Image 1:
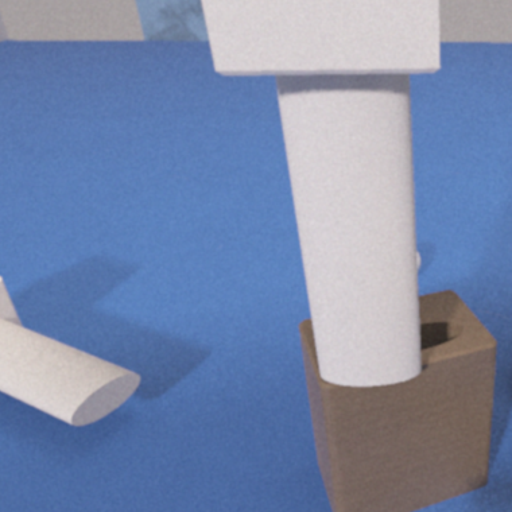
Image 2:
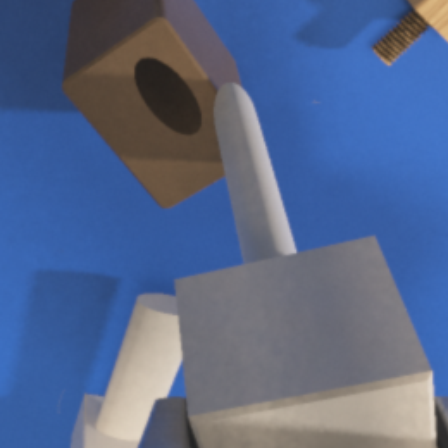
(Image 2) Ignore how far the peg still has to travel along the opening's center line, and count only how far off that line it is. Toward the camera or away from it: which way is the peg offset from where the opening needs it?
Away
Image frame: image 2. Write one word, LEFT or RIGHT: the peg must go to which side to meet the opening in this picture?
LEFT
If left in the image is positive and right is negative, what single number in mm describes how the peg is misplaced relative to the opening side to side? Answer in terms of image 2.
-18.2 mm
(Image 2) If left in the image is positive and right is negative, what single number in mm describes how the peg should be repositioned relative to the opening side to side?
+18.2 mm
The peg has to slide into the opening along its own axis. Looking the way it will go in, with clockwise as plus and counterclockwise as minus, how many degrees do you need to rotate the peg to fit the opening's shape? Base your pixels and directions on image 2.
-20°
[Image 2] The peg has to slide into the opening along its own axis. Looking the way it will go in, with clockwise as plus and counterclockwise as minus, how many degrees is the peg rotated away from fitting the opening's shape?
+20°
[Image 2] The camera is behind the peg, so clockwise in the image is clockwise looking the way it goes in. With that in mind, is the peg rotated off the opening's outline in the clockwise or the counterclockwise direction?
It's rotated off in the clockwise direction.
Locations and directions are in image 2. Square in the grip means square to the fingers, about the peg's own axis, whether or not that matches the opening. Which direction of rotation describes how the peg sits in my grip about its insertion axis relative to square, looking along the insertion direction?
Counterclockwise
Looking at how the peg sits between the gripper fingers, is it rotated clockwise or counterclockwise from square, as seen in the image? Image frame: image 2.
Counterclockwise
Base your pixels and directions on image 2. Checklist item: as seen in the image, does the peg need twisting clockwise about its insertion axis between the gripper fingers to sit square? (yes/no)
Yes
